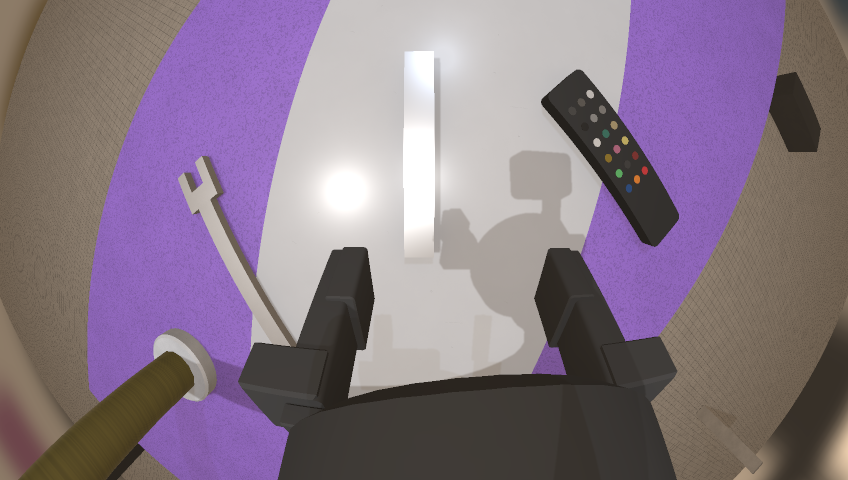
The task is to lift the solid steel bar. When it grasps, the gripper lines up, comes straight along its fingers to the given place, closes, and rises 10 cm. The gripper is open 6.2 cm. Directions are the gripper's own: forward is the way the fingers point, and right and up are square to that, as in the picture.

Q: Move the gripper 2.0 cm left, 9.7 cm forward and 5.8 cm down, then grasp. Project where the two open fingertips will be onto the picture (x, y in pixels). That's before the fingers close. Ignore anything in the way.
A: (373, 245) and (459, 246)

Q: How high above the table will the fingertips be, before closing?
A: 2.7 cm

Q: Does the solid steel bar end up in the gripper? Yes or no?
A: No
